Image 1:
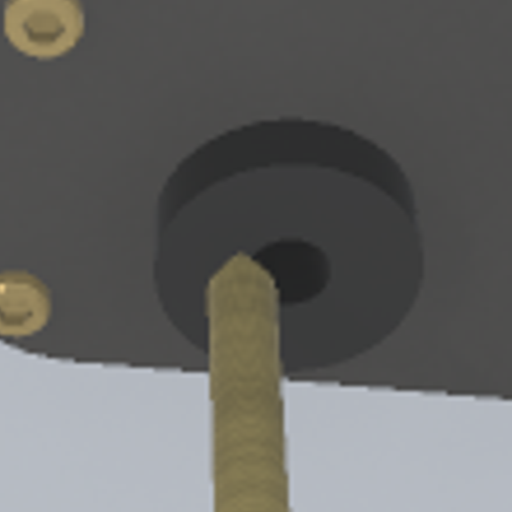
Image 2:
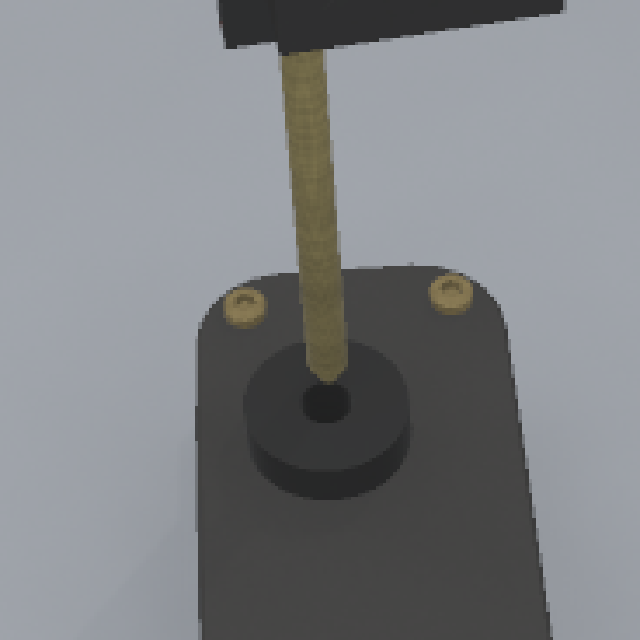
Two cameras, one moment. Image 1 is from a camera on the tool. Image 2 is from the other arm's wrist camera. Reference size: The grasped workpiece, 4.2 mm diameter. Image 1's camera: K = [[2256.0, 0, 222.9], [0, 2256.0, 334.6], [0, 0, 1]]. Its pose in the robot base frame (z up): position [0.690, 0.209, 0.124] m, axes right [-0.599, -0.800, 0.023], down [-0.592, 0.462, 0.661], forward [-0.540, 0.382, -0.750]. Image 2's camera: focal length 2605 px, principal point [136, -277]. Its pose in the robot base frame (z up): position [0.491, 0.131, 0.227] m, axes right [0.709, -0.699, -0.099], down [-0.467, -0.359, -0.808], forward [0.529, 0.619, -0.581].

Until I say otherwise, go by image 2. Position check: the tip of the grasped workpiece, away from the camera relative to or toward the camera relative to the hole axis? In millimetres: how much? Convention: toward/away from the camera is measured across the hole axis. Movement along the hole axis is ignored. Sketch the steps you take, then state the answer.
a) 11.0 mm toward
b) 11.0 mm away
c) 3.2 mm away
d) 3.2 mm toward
Image 2: tip at [328, 377], hole at [326, 402]
Image 1: tip at [240, 263], hole at [289, 272]
Let g be the gap along the axis, d the offset away from image 2's camera, and s the offset to the right in image 2
s ≈ 0.5 mm
In image 2 it looks 2.5 mm out along the axis: 0.64 g + 0.77 d = 2.5
In image 1 it looks -3.0 mm across the axis (right is positive): -0.98 d + 0.2 s = -3.0
Solving: g = 0.1 mm, d = 3.2 mm
Answer: c
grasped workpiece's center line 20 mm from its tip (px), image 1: [250, 491]
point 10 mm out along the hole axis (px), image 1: [296, 379]
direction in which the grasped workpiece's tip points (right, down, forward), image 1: [-0.02, -0.66, 0.75]
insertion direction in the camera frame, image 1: [-0.02, -0.66, 0.75]
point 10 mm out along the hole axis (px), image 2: [320, 336]
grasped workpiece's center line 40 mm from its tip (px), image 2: [305, 94]
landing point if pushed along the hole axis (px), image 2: [328, 378]
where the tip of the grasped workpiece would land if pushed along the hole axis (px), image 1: [240, 262]
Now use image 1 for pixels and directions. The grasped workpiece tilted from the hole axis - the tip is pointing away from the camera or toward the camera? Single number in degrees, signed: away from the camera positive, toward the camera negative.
0
